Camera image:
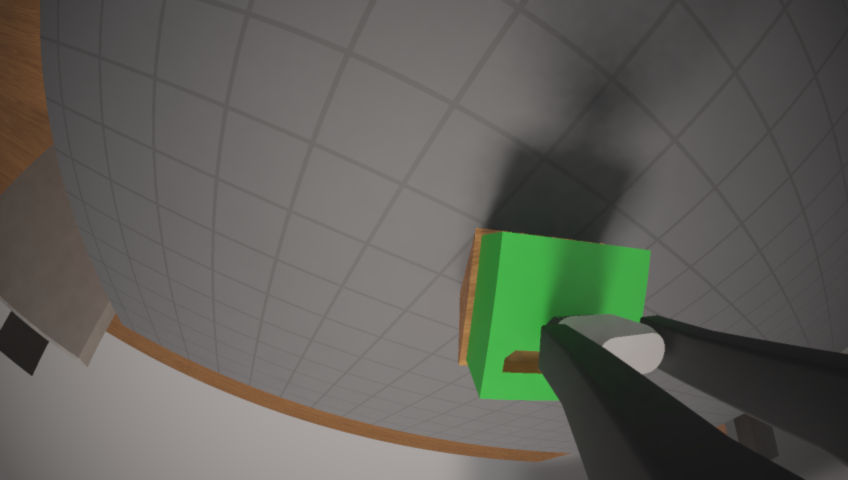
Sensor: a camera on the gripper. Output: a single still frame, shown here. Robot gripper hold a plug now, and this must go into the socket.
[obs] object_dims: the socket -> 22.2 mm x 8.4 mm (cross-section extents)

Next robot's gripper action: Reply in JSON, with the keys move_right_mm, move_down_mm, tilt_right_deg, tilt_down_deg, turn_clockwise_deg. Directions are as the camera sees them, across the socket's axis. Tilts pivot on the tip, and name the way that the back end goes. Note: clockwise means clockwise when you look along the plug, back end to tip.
{"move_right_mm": -13.4, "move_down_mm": 12.4, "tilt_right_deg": 0, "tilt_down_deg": 1, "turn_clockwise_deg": 6}

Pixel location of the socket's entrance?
[534, 362]

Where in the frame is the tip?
[572, 326]

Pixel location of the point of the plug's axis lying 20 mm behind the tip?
[597, 339]

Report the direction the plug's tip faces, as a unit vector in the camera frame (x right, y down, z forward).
[0.01, 0.04, 1.00]

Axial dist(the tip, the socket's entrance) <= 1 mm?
Yes

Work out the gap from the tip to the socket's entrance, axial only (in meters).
0.000

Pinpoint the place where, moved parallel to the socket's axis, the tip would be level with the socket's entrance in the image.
[571, 326]
